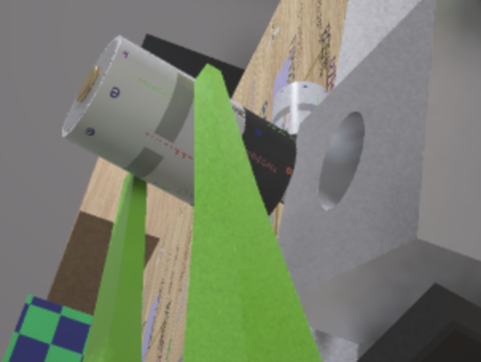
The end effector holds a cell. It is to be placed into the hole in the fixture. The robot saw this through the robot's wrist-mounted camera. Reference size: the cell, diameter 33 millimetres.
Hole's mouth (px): [340, 159]
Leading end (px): [264, 181]
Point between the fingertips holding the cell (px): [170, 124]
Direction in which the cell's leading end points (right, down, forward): [0.84, 0.50, 0.21]
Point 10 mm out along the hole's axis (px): [312, 149]
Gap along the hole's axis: 25.4 mm
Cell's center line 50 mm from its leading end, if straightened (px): [109, 126]
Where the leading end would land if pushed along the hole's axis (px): [341, 209]
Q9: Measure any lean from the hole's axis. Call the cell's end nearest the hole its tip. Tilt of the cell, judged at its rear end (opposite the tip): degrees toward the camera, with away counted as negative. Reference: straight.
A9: 10°
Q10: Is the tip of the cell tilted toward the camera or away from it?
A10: away
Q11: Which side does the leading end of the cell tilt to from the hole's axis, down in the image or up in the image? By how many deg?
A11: Down, 9°
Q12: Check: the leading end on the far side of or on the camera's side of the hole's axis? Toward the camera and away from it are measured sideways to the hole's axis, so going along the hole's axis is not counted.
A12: Camera's side
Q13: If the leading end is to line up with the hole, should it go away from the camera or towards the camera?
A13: Away
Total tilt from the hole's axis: 13°
